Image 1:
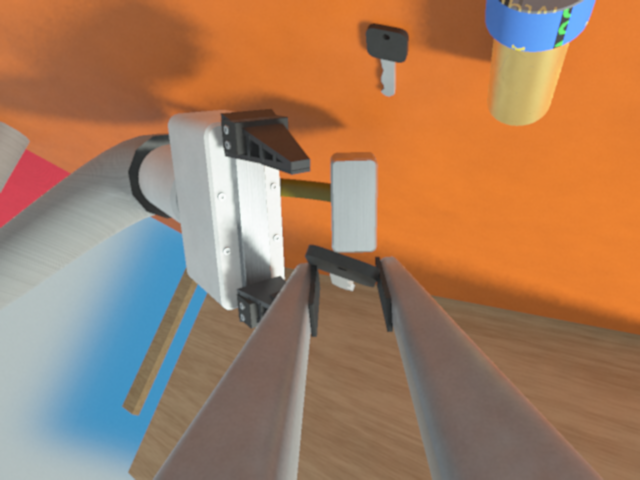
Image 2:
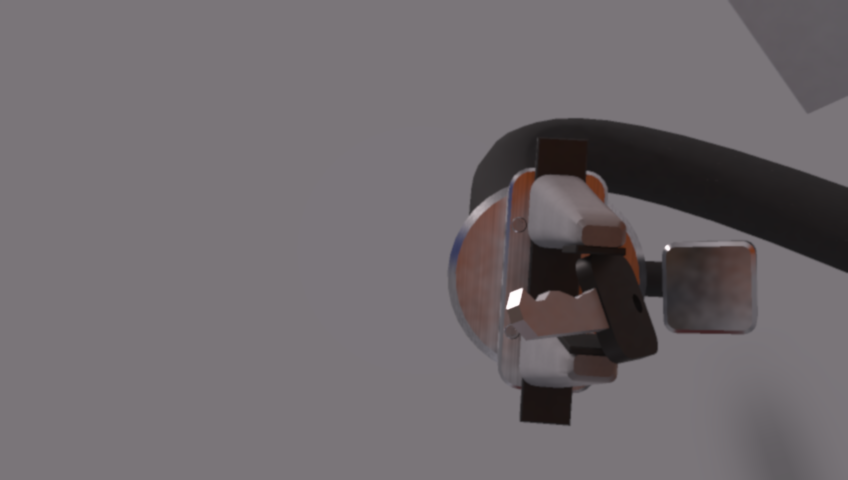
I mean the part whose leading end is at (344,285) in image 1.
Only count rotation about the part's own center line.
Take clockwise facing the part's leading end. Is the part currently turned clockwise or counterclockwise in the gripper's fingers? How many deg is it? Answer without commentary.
Counterclockwise, 24°
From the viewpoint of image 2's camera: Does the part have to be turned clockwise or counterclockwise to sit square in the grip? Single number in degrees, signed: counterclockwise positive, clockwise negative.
-24
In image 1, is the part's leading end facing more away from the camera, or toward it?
Away
